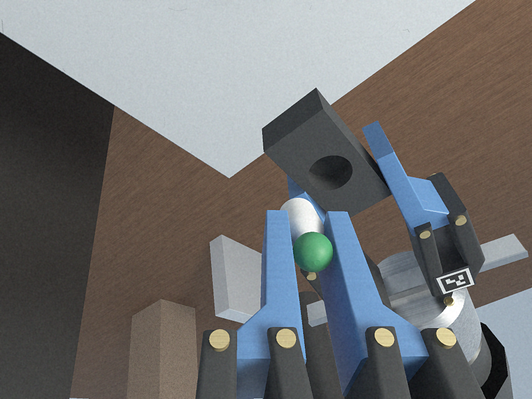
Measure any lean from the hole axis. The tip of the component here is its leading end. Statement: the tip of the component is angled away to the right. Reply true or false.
false

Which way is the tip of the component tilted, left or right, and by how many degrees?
Left, 8 degrees

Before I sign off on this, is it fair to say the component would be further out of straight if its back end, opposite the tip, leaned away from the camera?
No

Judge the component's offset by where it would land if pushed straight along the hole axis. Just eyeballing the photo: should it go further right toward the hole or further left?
It should go further right.

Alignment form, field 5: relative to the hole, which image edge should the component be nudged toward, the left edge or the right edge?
Right edge

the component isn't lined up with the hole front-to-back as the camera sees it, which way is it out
back, away from the camera
